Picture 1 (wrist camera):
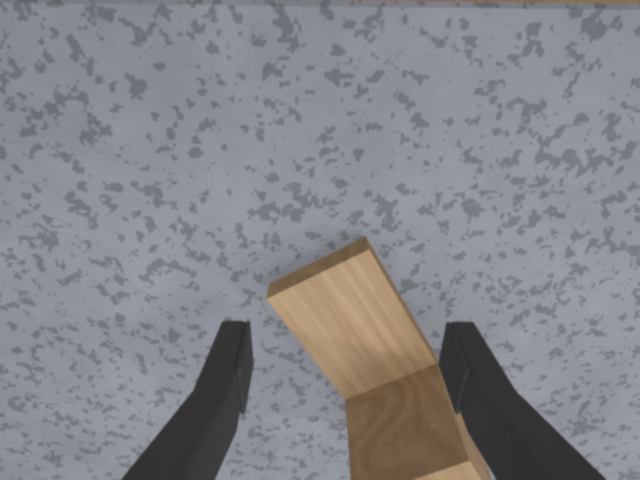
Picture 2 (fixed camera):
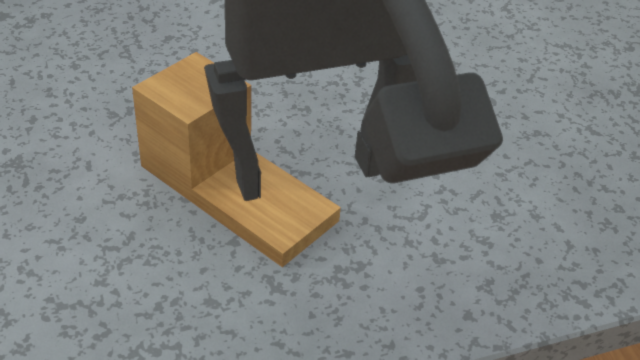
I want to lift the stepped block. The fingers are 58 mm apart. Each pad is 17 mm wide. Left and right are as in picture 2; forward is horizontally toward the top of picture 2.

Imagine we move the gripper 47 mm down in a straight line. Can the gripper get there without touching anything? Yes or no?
Yes
